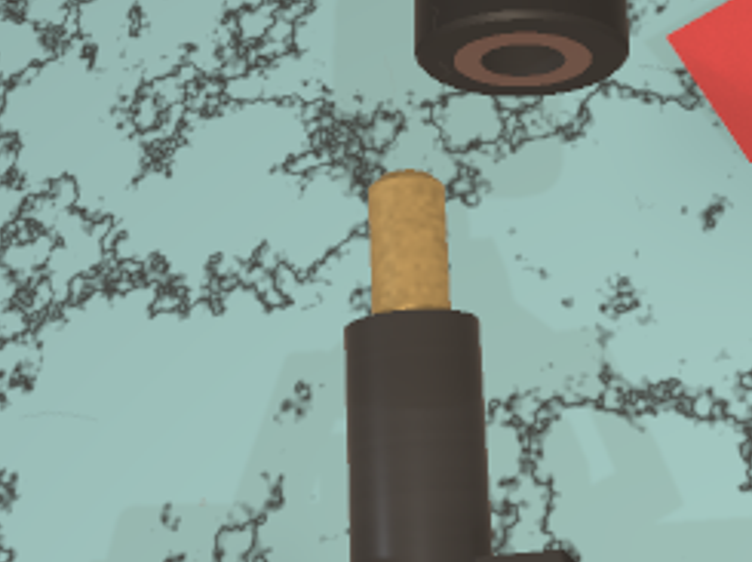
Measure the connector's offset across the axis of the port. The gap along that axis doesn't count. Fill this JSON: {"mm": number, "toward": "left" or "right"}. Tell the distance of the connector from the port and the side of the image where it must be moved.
{"mm": 8, "toward": "right"}
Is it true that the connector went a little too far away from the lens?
Yes
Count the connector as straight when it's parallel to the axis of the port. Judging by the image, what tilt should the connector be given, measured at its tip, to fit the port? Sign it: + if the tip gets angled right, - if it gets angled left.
3°
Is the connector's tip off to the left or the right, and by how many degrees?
The left, 3°
